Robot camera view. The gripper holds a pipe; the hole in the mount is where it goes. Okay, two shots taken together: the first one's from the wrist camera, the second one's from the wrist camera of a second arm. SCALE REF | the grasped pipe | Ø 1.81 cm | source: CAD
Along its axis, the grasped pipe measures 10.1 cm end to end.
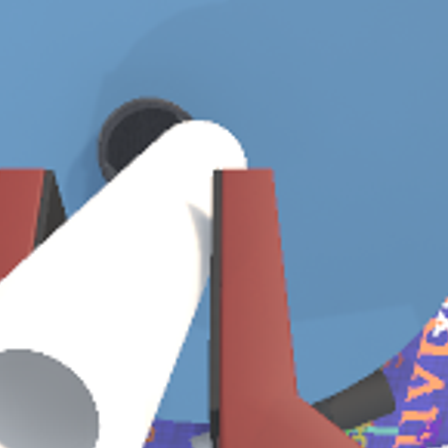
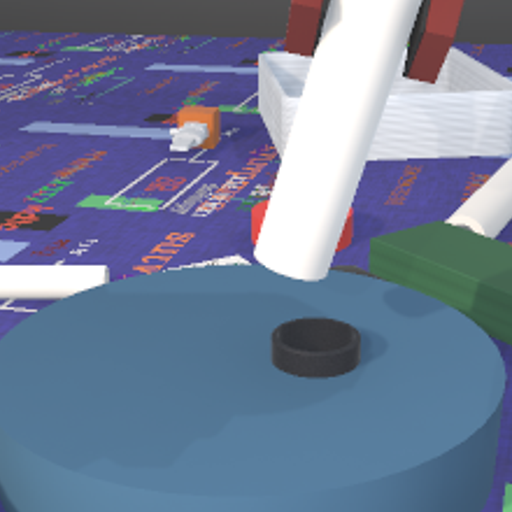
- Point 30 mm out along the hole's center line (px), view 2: [318, 216]
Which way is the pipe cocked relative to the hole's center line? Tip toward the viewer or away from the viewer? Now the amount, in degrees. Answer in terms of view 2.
0°
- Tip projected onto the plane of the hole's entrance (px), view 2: [289, 333]
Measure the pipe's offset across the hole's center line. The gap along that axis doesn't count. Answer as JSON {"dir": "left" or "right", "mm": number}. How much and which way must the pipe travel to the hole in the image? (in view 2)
{"dir": "right", "mm": 6.4}
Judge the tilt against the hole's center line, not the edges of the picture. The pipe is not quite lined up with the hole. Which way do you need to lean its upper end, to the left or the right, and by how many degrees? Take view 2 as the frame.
To the left, 17°
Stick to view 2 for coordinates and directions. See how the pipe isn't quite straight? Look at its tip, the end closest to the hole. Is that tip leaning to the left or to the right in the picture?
Left
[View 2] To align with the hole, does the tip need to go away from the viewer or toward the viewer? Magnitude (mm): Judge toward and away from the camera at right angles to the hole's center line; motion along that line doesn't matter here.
Toward, 0.3 mm
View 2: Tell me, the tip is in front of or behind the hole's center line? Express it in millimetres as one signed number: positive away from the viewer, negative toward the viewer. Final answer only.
0.3
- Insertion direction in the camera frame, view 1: [-0.20, -0.20, 0.96]
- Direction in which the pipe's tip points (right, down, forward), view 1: [0.09, -0.21, 0.97]
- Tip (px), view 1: [197, 169]
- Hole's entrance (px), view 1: [152, 154]
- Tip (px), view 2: [290, 262]
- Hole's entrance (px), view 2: [315, 334]
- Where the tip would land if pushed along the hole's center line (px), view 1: [183, 153]
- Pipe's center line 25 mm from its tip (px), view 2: [323, 162]
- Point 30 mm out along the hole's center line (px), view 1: [171, 181]
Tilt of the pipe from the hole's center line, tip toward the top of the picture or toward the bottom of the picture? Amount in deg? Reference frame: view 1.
Up, 1°
